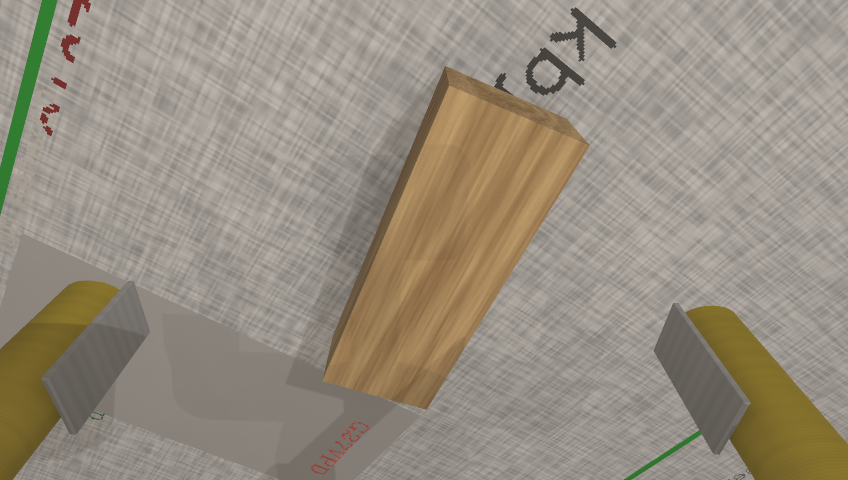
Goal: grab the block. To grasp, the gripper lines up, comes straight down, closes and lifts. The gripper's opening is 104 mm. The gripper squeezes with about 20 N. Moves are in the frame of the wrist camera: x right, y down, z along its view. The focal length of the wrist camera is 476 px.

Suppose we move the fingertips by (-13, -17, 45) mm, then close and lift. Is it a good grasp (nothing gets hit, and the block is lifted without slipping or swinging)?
Yes.
